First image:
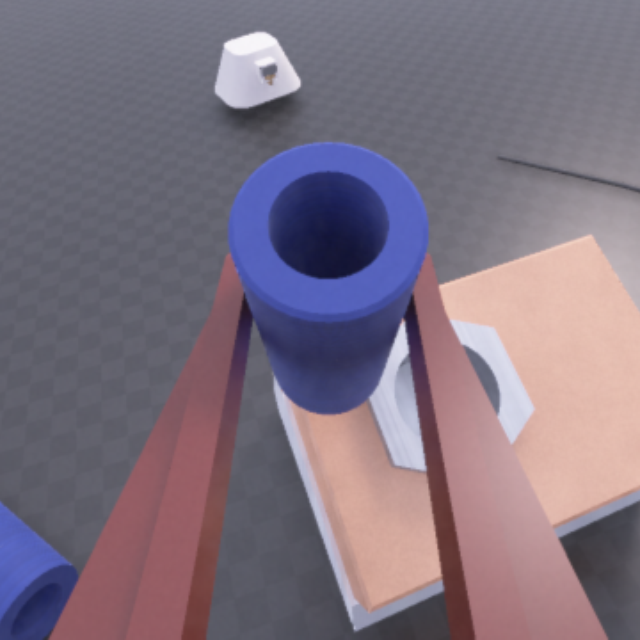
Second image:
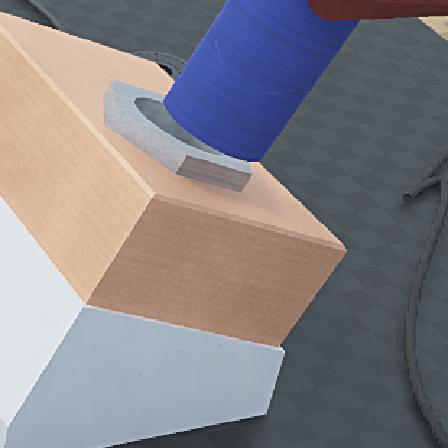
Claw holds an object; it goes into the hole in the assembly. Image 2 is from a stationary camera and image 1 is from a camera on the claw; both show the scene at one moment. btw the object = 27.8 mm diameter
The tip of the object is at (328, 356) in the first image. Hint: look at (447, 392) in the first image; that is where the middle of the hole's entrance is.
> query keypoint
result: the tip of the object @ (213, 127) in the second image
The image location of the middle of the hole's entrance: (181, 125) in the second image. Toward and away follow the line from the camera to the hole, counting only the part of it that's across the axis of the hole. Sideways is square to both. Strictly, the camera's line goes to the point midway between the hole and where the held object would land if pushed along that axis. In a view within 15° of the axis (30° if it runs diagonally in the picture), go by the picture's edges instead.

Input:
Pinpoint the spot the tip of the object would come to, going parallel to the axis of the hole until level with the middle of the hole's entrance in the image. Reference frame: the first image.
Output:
(325, 367)

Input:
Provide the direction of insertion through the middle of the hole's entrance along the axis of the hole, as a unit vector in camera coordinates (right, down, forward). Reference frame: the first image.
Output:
[-0.07, 0.46, 0.89]

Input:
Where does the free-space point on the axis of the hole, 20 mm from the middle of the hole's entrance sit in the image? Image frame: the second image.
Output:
(222, 59)

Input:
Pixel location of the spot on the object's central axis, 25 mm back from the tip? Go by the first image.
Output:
(328, 326)

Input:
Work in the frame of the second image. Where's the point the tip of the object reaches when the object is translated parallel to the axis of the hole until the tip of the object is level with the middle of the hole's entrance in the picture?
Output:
(188, 167)

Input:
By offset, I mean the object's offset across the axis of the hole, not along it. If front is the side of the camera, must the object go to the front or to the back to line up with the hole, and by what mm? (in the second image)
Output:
To the back, 32 mm.

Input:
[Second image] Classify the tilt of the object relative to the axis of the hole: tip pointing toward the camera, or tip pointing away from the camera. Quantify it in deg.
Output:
3.6° away

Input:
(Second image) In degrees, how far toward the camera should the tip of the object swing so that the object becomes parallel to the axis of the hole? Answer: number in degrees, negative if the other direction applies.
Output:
3.6

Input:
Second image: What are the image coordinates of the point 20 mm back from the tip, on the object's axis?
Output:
(260, 58)

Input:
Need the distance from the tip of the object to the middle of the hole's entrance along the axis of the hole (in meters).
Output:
0.011

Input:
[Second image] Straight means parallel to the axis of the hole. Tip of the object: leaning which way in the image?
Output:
Left

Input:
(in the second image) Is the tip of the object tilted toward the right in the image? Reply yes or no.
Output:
no

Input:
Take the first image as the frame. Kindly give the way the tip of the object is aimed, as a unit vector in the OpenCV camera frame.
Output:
[0.00, 0.46, 0.89]
